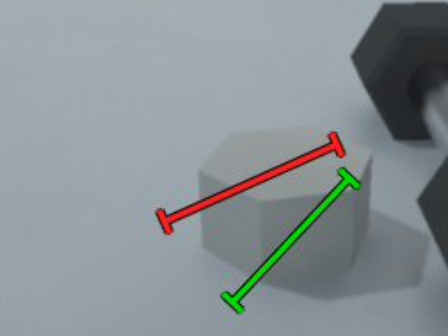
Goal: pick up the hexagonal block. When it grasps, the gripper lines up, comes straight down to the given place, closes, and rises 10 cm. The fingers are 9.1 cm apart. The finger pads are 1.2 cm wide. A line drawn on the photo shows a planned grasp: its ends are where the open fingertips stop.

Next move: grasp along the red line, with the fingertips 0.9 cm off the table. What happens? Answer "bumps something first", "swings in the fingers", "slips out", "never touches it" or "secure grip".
slips out
